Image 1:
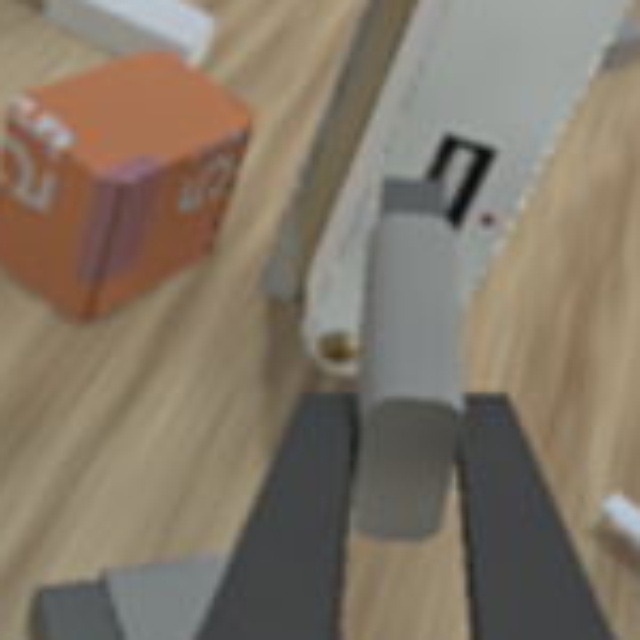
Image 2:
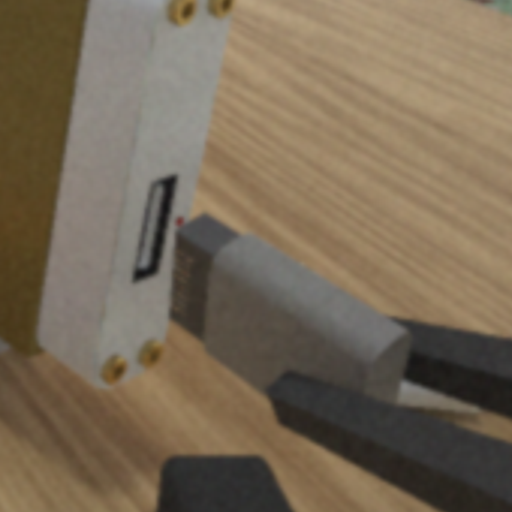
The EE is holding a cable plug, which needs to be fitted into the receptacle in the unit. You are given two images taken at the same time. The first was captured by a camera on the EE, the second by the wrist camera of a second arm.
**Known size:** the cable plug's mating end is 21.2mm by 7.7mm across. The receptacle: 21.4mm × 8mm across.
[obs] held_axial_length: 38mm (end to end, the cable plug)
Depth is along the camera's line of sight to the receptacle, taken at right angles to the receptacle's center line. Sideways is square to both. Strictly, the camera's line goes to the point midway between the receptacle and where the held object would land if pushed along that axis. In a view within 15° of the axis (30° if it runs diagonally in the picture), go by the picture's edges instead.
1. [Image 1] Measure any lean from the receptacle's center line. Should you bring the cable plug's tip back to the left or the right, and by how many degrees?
The left, 2.1°

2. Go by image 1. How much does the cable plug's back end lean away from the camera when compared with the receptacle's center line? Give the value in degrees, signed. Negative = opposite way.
3.8

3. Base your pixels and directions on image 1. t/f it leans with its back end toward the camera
false

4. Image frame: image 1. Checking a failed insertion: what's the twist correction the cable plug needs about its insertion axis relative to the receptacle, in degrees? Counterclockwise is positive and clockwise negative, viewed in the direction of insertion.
-15.2°

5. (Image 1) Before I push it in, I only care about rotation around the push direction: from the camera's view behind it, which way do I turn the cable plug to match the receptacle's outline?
Clockwise

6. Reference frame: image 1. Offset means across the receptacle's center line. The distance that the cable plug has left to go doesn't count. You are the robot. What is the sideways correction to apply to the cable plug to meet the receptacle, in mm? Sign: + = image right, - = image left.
+5 mm

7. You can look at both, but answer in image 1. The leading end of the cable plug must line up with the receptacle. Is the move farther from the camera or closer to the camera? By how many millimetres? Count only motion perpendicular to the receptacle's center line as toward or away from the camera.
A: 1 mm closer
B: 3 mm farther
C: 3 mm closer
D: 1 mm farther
B

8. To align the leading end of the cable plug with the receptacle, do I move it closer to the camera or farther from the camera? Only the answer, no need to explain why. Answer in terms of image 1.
farther

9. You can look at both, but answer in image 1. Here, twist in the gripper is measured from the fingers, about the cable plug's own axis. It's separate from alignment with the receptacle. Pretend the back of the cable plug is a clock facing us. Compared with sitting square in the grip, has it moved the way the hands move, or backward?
It has moved the way the hands move, 6.0°.

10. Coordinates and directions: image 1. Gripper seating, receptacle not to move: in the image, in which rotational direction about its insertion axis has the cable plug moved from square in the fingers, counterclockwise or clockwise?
Clockwise
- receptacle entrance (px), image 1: x=441, y=205
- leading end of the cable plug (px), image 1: x=405, y=244
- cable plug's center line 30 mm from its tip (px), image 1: x=405, y=420
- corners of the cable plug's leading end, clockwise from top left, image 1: x=382, y=174, x=445, y=180, x=425, y=307, x=368, y=302
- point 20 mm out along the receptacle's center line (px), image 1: x=450, y=297
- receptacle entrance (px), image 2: x=154, y=229
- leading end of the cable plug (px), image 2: x=186, y=265
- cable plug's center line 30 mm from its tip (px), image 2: x=335, y=367
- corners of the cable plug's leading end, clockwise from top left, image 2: x=174, y=229, x=205, y=209, x=197, y=299, x=167, y=319
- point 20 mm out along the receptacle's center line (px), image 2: x=244, y=280
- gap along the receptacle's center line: 12 mm
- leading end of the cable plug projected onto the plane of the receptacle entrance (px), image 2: x=133, y=235
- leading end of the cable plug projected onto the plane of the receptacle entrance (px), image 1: x=402, y=191

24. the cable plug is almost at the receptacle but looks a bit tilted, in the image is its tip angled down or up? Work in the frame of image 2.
its tip is angled up.

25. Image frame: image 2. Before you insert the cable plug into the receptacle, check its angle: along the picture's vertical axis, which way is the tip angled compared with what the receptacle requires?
Up

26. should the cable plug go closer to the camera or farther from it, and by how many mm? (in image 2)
farther from the camera, 5 mm
